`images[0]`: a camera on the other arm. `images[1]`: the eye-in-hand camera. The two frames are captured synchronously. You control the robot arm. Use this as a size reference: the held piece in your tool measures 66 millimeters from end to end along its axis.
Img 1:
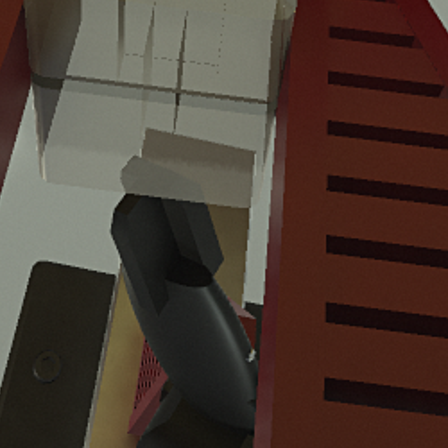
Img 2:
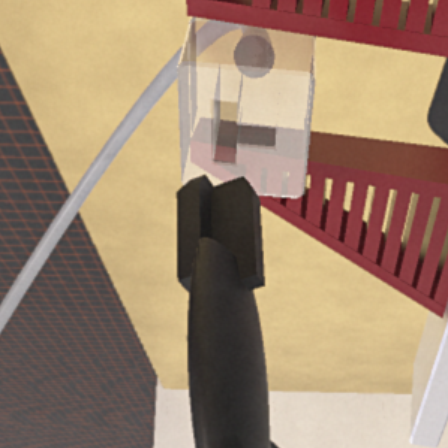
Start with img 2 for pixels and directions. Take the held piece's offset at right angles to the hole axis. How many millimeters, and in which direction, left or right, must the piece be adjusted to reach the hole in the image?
1.7 mm, right
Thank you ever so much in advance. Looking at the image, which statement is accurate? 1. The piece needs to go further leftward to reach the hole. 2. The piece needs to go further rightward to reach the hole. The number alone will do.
2
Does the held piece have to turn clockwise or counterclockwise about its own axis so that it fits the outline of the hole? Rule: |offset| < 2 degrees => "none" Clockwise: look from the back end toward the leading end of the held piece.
Clockwise
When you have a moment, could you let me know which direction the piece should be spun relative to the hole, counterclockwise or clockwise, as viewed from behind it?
Clockwise
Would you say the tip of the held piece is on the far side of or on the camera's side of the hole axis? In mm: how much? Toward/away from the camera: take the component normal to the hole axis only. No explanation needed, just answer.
1.9 mm to the camera's side
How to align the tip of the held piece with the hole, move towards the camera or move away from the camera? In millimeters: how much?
1.9 mm away
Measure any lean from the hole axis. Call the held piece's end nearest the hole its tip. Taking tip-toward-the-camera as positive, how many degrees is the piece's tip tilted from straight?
15.6 degrees
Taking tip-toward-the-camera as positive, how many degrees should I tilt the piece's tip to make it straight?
-15.6 degrees
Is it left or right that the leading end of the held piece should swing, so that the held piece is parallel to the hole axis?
Right
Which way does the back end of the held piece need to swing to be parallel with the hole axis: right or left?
Left
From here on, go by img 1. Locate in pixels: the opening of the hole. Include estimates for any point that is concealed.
(164, 102)
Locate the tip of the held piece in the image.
(139, 187)
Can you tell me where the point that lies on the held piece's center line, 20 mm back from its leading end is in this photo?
(182, 307)
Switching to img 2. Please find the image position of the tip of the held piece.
(223, 188)
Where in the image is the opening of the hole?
(244, 135)
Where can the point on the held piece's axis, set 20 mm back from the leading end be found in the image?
(229, 331)
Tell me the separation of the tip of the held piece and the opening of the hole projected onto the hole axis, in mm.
16.6
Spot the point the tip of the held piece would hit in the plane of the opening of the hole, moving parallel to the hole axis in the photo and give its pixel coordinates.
(233, 119)
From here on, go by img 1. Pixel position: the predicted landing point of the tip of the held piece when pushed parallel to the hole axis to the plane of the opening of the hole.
(142, 84)
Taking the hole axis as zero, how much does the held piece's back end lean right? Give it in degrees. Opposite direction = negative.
15.4
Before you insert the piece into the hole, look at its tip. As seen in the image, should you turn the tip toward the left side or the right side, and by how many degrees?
The right side, 15.4 degrees
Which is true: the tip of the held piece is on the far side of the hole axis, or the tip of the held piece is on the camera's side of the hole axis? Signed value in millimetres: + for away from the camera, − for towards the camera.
1.7
